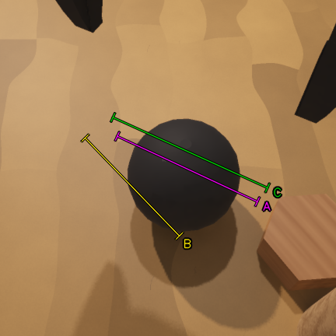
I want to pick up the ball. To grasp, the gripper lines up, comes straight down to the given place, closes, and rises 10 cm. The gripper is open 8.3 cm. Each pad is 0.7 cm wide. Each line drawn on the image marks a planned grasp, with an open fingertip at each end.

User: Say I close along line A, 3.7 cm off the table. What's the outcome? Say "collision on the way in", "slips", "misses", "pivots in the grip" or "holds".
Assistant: holds
